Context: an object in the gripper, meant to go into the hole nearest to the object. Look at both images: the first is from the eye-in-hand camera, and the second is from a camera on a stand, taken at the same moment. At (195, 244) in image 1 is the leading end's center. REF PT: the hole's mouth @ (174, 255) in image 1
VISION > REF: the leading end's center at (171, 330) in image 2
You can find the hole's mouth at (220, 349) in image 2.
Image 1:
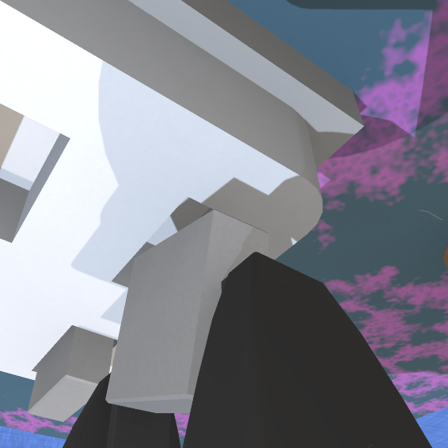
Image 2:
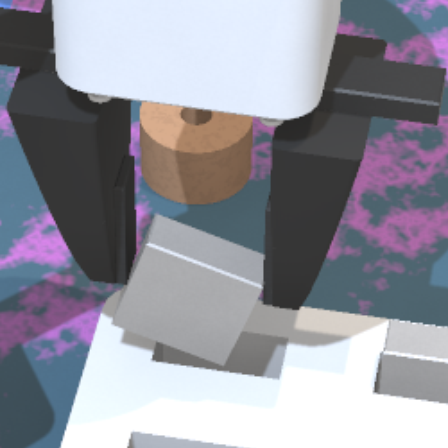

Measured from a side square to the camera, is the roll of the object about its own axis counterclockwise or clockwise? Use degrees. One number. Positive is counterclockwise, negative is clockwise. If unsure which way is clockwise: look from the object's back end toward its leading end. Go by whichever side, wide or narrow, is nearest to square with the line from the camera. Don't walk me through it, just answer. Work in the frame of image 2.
7

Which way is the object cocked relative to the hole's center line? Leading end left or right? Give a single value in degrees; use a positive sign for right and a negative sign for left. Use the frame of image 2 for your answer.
-18

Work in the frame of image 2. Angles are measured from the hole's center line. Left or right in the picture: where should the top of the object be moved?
Left
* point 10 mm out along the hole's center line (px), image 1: (171, 297)
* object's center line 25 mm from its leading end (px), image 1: (172, 392)
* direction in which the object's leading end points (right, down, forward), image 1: [0.15, -0.92, 0.37]
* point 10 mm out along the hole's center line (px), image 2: (220, 318)
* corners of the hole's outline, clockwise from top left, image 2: (162, 319), (288, 338), (279, 379), (151, 360)
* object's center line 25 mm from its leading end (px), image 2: (206, 256)
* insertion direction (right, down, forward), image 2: [-0.05, 0.64, 0.76]
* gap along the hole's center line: 6 mm
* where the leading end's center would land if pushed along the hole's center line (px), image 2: (171, 349)
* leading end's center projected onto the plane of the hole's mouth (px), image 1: (195, 219)

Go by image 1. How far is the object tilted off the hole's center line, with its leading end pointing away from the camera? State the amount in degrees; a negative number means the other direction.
-17

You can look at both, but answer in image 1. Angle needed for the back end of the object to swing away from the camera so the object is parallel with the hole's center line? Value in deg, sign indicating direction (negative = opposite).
-17
